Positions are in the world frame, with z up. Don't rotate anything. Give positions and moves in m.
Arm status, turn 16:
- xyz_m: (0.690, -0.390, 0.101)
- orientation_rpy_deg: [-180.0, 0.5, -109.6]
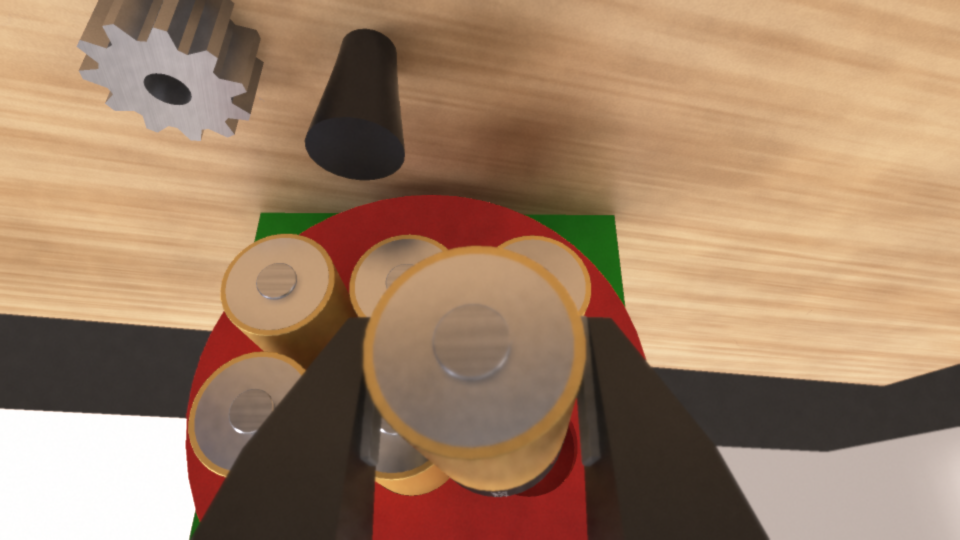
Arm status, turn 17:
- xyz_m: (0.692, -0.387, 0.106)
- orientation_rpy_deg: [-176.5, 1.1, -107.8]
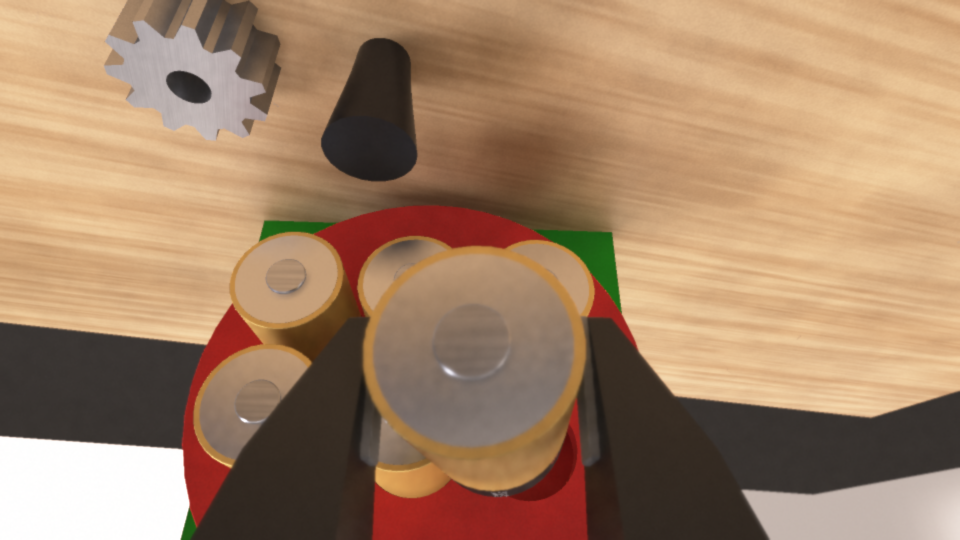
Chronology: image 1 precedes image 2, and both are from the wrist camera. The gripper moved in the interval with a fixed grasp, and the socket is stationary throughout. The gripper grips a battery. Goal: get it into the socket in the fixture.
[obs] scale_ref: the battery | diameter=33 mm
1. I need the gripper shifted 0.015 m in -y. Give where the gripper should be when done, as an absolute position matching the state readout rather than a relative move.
(0.692, -0.402, 0.106)
